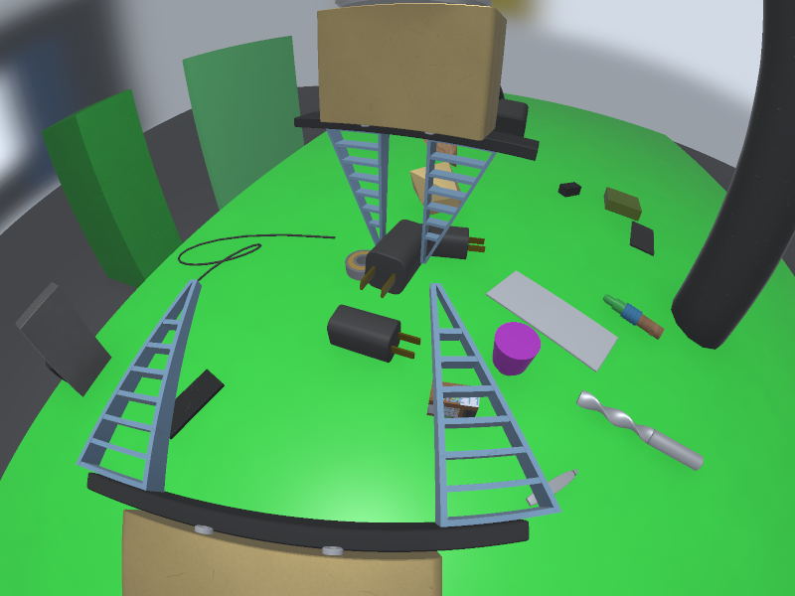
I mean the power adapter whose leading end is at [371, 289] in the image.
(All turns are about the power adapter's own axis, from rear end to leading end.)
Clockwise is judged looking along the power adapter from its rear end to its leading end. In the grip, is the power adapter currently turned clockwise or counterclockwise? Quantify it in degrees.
4.9 degrees counterclockwise

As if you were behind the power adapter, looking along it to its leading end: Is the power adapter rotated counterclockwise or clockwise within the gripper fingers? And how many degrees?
4.9 degrees counterclockwise
